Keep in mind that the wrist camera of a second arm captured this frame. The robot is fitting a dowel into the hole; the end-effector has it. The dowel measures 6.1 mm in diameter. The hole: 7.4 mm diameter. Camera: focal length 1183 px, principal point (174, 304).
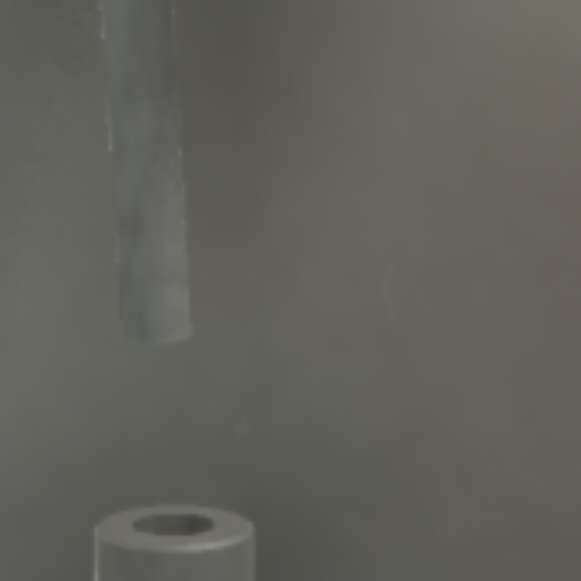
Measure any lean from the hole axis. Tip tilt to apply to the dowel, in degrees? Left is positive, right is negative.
+3°
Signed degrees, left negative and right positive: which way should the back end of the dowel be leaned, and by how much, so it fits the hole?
+3°
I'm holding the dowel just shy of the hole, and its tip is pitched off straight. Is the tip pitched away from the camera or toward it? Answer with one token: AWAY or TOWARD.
AWAY
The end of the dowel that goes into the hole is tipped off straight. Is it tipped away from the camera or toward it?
away
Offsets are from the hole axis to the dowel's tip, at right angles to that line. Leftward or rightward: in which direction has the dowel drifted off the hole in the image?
Leftward
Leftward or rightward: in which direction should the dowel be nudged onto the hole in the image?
Rightward
